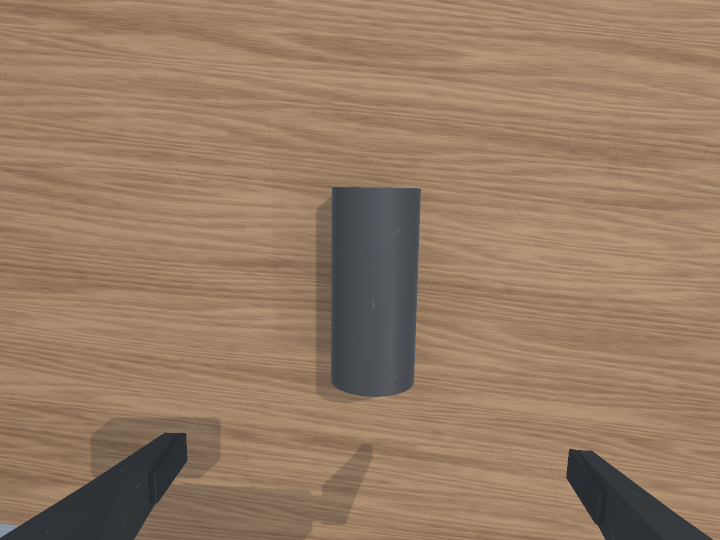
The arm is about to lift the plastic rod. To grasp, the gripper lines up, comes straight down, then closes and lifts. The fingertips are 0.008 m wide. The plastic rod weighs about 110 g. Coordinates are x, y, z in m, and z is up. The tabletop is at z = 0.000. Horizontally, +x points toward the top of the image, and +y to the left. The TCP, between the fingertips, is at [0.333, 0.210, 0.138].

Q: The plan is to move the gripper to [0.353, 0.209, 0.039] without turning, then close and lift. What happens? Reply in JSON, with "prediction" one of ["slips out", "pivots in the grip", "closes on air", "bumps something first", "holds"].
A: {"prediction": "slips out"}

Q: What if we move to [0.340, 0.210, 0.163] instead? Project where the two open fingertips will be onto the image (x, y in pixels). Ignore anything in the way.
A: [136, 482] and [618, 504]

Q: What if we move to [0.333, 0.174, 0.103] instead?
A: [336, 392] and [639, 404]

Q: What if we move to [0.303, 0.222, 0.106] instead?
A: [194, 480] and [485, 493]

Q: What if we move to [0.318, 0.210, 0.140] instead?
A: [188, 504] and [565, 522]
